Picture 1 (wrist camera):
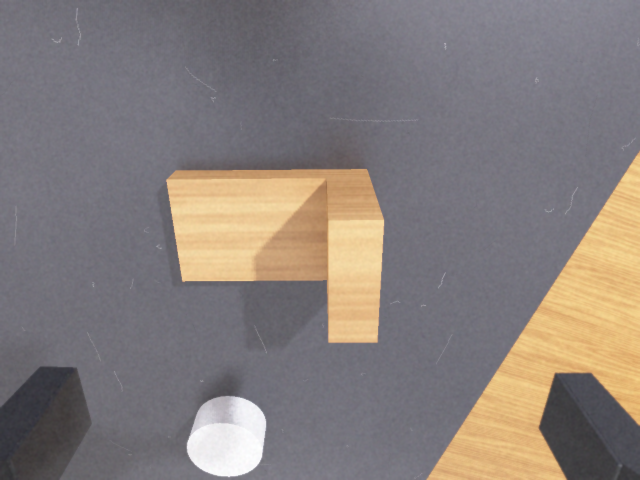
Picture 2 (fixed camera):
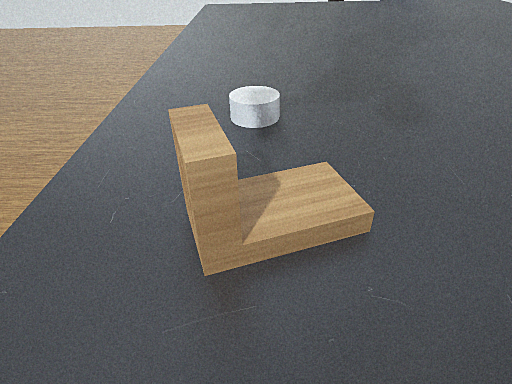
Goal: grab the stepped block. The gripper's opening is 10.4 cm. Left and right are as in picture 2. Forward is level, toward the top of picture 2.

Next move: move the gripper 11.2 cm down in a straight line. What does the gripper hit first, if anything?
Nothing
